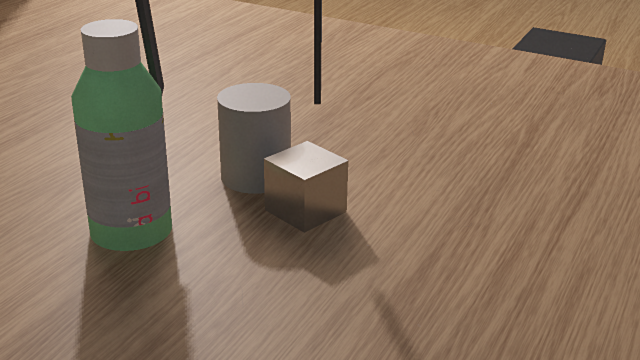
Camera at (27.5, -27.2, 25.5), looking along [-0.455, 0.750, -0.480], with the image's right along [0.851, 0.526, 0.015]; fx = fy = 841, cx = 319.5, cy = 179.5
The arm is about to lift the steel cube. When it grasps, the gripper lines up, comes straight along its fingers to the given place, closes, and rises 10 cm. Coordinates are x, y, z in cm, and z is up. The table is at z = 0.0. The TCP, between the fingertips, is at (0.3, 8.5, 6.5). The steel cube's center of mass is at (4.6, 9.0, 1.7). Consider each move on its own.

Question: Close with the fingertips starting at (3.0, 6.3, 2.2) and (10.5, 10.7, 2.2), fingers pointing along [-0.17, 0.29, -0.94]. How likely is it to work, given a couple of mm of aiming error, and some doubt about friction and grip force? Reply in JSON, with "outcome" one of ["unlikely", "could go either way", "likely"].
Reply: {"outcome": "unlikely"}

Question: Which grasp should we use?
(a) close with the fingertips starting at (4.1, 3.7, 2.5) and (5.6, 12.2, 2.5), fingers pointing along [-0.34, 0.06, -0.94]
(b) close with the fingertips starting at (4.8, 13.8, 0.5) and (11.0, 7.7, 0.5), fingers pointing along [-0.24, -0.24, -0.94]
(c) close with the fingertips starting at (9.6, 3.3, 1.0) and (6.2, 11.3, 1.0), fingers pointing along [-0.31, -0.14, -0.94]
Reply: (a)

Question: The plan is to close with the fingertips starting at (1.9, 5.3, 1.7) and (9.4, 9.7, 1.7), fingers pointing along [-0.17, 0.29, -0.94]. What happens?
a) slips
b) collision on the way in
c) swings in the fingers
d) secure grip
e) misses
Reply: a

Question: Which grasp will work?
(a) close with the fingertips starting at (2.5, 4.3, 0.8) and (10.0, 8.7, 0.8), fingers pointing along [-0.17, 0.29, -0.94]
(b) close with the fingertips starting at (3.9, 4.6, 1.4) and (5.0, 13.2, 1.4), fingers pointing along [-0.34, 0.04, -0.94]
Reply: (b)

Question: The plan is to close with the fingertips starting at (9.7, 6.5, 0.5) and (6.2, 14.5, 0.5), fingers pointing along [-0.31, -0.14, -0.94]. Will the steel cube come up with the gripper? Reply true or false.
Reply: false

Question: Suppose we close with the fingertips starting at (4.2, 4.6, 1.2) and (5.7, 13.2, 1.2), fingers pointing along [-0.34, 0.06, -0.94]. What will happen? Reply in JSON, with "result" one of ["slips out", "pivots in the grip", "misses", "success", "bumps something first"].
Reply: {"result": "success"}

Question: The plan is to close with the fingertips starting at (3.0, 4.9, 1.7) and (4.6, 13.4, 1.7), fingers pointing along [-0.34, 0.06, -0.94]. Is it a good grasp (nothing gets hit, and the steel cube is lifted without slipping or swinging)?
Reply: Yes

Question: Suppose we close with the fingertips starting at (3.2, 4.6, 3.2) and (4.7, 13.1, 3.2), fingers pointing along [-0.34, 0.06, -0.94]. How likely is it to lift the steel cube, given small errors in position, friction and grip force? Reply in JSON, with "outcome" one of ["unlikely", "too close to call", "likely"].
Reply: {"outcome": "too close to call"}

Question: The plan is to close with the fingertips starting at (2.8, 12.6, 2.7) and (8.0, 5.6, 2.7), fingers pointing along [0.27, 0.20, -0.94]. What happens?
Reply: A finger hits the cylinder on the way in.

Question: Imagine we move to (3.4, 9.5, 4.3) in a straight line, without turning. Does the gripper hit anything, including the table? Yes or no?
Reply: No
